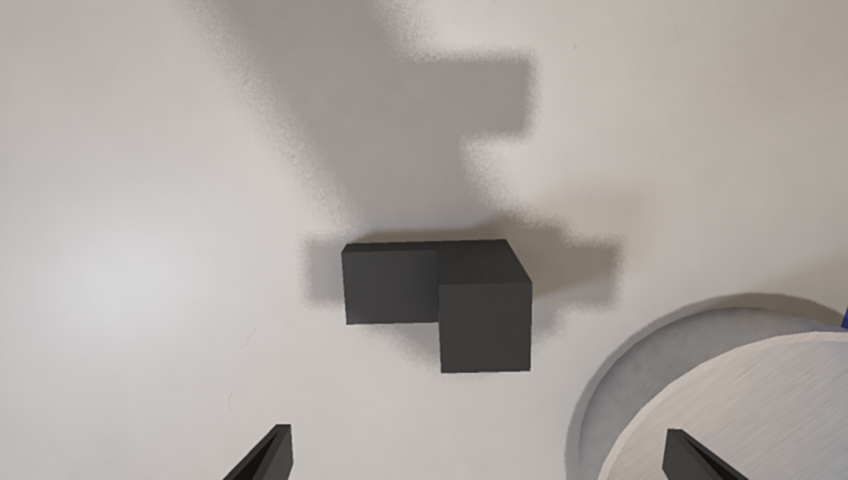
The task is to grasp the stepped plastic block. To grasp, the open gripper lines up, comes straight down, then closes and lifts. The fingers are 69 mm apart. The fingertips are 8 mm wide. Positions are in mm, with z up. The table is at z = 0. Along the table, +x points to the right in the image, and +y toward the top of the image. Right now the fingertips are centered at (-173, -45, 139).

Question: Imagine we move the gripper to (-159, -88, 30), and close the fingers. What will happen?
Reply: The fingers miss it, and close on air.
